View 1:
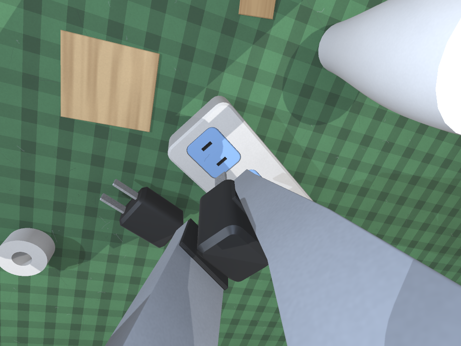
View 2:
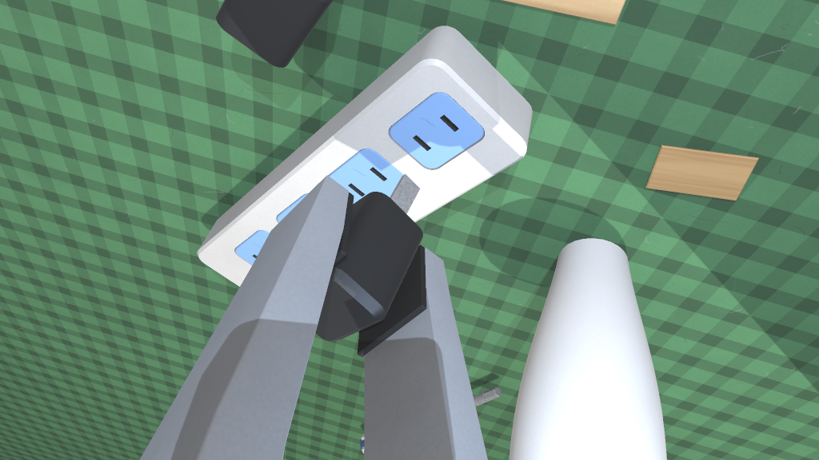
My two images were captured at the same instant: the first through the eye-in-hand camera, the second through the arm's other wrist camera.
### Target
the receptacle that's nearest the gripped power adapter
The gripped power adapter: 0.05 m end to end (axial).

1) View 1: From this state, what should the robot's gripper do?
Tilt the gripped power adapter's back end 7° right and 4° towards the camera, pivoting on its tip. Move the gripped power adapter 2.7 mm left and 8.5 mm towards the camera. Then push it straight in.
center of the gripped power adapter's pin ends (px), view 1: (228, 183)
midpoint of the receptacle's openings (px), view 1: (214, 154)
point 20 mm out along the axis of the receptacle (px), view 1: (218, 168)
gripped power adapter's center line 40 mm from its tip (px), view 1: (234, 239)
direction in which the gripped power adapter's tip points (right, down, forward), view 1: [-0.06, -0.51, 0.86]
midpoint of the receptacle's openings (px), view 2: (435, 133)
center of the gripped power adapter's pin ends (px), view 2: (397, 190)
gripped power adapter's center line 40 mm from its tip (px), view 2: (344, 283)
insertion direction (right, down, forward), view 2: [0.23, -0.71, 0.66]
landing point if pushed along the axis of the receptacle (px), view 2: (414, 144)
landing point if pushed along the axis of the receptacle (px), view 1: (222, 165)
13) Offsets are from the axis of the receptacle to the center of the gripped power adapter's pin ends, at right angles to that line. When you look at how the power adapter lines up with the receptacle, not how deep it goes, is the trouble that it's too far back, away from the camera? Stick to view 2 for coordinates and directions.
Yes
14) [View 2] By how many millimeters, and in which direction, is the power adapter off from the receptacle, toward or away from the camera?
7.2 mm away from the camera
